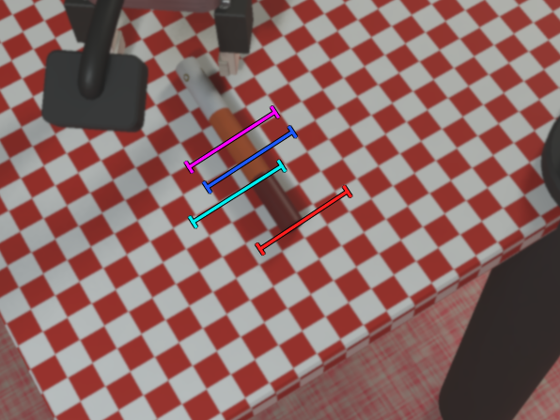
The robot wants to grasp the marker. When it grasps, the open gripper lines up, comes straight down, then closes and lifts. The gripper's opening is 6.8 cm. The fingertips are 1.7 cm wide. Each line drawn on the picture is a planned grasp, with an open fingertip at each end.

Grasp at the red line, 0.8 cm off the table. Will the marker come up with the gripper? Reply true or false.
true
